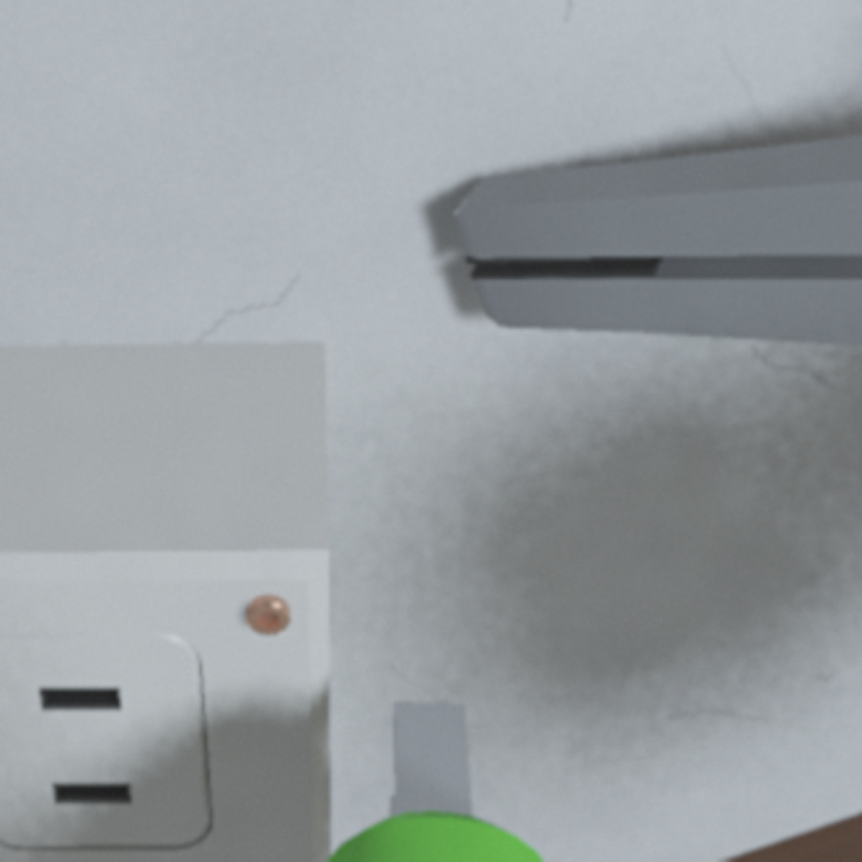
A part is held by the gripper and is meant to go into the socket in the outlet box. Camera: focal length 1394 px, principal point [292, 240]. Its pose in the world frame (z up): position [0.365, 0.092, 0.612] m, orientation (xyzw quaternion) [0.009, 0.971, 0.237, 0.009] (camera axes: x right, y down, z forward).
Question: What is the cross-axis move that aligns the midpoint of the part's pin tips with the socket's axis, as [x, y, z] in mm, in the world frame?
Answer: [32.4, 4.7, 0.0]
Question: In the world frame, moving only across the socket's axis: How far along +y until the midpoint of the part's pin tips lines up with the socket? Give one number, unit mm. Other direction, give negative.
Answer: 5
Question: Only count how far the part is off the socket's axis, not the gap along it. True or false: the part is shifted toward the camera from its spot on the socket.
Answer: True
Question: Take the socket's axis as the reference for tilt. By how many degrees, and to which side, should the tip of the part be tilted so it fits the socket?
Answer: 2.2° to the left
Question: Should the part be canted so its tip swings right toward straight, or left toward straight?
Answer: Left
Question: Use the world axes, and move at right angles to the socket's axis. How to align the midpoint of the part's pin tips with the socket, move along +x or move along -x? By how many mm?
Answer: 32 mm +x
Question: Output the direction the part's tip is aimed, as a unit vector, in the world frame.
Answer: [-0.04, -0.05, -1.00]
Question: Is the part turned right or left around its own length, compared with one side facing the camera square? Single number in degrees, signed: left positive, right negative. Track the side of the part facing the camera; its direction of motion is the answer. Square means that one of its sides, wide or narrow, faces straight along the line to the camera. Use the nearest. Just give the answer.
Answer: -3.9
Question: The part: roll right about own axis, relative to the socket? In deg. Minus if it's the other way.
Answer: 1.0
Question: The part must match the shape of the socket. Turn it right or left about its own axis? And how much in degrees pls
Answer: 1.0 deg left
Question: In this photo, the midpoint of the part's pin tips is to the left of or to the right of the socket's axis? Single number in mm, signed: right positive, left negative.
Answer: 32
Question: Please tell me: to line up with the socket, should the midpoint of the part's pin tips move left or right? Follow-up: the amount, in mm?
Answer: 32 mm left
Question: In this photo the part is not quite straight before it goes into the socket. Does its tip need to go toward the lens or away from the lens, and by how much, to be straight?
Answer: Away from the lens, 2.8°
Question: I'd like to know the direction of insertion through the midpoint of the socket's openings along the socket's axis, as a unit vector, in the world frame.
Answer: [0.00, 0.00, -1.00]
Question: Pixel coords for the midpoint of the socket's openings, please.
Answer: [86, 747]
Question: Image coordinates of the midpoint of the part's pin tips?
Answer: [425, 754]
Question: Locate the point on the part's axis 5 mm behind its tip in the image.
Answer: [427, 800]
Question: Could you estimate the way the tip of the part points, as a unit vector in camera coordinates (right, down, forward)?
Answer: [0.05, -0.50, 0.86]
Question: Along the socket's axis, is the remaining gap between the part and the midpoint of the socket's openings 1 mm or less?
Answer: no
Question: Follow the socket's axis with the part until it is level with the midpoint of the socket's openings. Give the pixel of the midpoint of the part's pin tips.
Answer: [421, 709]
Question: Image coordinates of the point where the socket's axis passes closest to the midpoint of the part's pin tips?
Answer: [78, 792]
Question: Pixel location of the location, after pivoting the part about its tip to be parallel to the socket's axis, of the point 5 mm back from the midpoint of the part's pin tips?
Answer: [430, 798]
